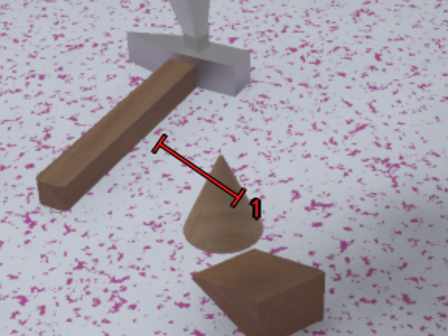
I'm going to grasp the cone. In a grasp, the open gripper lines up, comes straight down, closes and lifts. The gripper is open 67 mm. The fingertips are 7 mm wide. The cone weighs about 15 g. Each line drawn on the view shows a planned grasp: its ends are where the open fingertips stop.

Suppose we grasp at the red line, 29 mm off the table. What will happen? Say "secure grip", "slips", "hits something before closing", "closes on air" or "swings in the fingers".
secure grip
